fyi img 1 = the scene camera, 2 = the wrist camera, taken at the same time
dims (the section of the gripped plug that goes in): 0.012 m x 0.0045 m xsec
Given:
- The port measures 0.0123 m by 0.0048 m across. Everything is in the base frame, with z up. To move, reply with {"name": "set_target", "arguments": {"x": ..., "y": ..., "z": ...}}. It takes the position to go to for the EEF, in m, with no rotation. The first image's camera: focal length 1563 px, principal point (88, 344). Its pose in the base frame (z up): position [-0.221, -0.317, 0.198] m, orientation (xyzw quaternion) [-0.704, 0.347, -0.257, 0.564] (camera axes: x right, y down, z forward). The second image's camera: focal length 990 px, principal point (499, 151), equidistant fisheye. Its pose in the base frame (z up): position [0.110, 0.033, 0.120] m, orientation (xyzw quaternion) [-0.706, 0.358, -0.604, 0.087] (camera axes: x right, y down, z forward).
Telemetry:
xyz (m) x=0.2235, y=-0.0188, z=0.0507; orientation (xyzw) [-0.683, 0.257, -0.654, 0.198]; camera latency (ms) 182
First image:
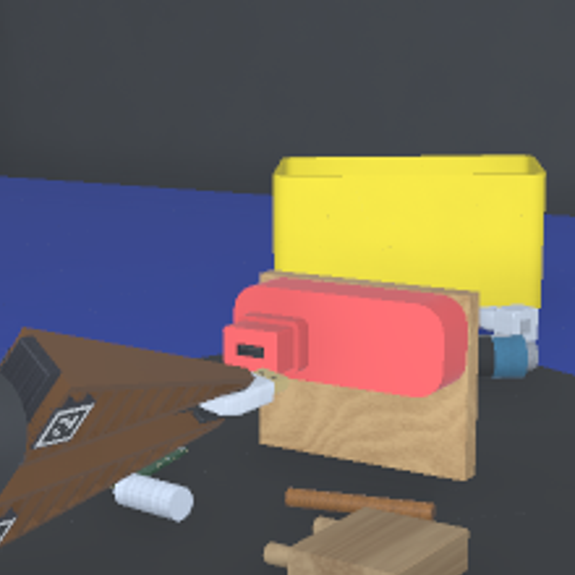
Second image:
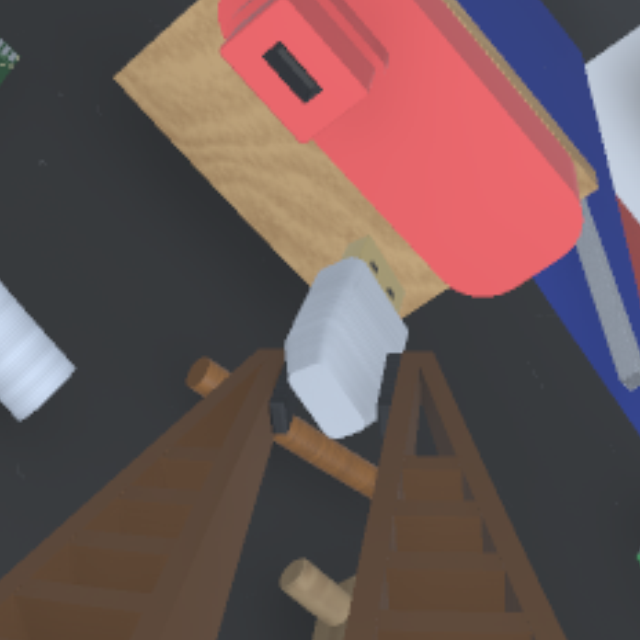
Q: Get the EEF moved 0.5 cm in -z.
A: {"name": "set_target", "arguments": {"x": 0.2235, "y": -0.0188, "z": 0.0457}}
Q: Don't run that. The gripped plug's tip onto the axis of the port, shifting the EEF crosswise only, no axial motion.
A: {"name": "set_target", "arguments": {"x": 0.2230, "y": 0.0109, "z": 0.0510}}
